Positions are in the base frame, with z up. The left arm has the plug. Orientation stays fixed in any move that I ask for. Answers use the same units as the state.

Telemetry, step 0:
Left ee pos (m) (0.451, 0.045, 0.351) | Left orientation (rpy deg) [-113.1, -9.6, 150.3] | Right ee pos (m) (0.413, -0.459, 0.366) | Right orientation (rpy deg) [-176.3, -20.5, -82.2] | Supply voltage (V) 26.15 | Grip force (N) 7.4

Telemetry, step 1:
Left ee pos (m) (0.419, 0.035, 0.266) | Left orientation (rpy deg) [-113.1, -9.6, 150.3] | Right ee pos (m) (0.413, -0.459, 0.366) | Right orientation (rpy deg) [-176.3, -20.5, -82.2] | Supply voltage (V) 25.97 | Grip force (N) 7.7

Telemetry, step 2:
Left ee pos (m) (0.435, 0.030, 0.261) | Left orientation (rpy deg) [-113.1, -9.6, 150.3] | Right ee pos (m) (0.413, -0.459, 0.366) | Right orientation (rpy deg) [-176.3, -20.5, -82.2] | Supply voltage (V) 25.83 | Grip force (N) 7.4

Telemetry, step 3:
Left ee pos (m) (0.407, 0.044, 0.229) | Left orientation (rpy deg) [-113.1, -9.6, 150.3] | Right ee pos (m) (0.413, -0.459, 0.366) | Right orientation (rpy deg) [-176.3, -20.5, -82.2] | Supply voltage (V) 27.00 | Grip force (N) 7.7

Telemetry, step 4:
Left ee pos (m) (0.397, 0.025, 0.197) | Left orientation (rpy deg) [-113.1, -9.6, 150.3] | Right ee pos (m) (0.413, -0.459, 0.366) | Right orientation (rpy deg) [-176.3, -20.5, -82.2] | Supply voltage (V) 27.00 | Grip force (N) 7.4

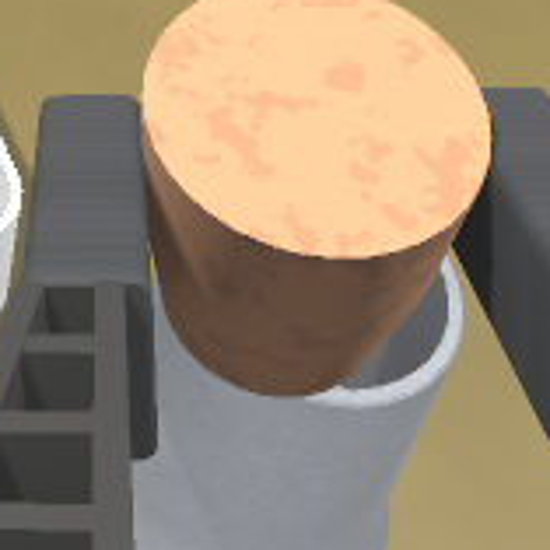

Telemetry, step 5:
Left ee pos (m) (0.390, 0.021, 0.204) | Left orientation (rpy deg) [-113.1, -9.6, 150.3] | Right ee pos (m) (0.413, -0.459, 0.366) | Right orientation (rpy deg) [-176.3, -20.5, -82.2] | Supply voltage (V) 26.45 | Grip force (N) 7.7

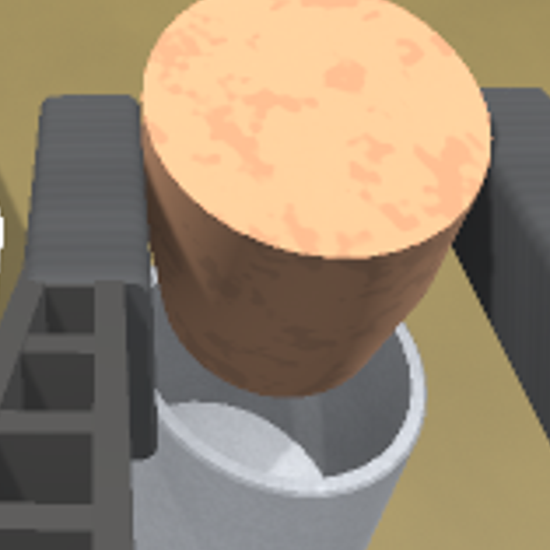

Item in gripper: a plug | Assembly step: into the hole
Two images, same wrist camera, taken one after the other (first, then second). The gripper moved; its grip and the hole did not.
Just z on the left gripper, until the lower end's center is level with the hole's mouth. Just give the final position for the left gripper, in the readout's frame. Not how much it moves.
(0.390, 0.021, 0.194)

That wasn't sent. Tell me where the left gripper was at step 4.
(0.397, 0.025, 0.197)
